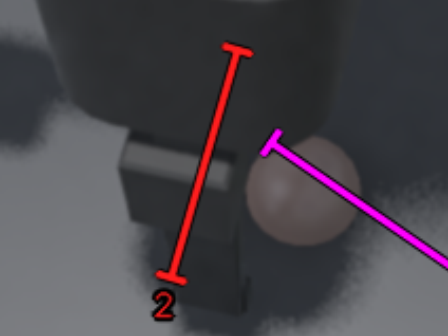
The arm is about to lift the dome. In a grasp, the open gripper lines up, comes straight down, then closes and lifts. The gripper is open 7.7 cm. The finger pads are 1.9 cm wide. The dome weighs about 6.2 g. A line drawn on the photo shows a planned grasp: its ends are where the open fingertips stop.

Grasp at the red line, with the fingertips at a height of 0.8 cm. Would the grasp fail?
Yes.
